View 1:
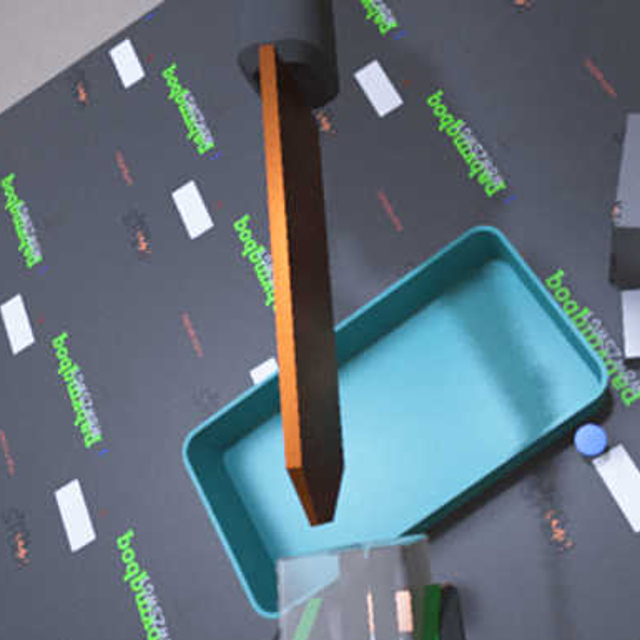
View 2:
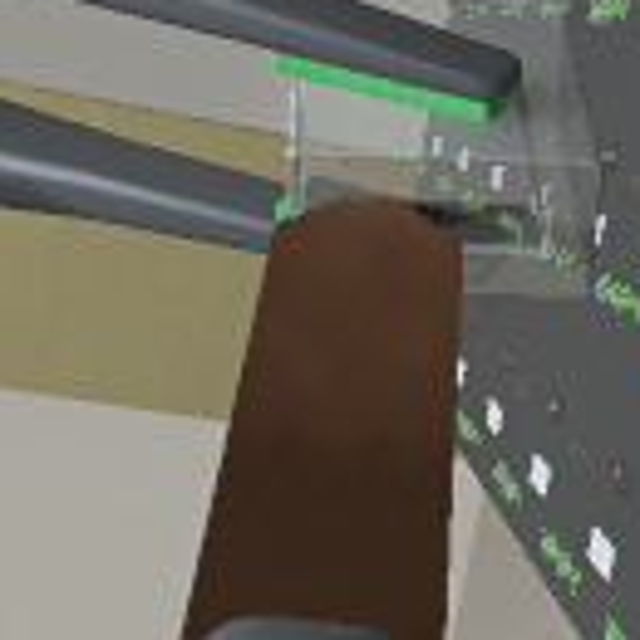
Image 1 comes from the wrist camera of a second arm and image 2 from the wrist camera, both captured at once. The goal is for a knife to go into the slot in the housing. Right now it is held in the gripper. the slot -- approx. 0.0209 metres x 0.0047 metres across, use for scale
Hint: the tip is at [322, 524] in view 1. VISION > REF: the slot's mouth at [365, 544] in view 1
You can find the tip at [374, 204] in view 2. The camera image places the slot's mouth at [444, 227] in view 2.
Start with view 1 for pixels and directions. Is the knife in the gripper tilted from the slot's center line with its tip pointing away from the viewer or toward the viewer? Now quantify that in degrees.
4° away

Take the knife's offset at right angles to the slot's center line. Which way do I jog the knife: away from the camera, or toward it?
away

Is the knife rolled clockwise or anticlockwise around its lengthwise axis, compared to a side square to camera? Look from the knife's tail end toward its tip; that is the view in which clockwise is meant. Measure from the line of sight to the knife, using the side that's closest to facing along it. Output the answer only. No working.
Clockwise

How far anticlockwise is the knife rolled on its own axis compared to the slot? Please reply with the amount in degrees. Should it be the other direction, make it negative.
-4

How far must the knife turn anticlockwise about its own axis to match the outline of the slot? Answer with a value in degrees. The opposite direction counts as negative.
4

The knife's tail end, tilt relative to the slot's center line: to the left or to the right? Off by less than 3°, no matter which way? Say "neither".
neither
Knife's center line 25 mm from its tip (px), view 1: [310, 351]
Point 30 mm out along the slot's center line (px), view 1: [350, 356]
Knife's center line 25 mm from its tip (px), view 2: [356, 338]
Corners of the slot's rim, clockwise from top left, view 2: [344, 203], [546, 210], [542, 250], [343, 243]
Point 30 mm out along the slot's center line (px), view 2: [456, 387]
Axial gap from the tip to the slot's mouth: 3.6 mm
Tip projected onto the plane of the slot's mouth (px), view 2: [374, 188]
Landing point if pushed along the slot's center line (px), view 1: [324, 550]

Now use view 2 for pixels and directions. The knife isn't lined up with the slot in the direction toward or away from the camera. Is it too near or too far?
Too near

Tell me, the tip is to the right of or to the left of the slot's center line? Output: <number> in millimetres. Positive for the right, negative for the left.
-7.1

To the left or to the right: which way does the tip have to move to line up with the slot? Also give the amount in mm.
7.1 mm right
